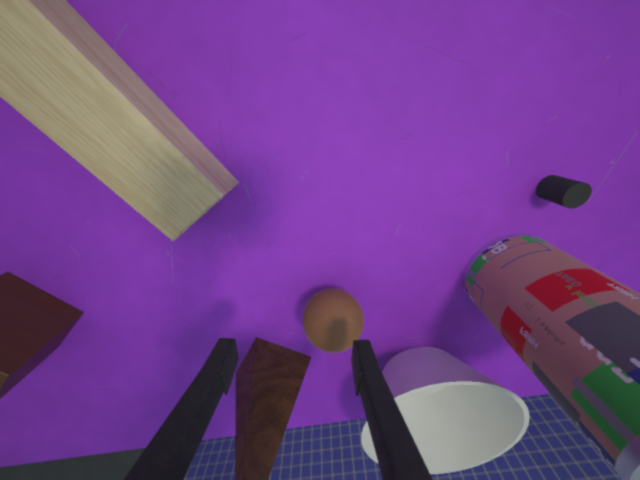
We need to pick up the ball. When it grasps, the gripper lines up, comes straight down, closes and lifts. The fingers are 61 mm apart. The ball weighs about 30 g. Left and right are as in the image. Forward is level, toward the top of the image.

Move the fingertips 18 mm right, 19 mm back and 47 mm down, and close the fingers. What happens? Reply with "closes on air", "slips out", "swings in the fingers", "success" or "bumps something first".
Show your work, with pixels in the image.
Open fingertips: (284, 313) and (367, 314)
Their height above the table: 25 mm
Way in: clear.
The fingers overlap it by 21 mm from their tips.
Width at the pads: 45 mm
Once gripped, the pads press on it about 10° from head-on.
Weight: about 30 g
Center of mass: (333, 319), 6 mm horizontally from the middle of where it's gripped
The pads can hold that.
Answer: success
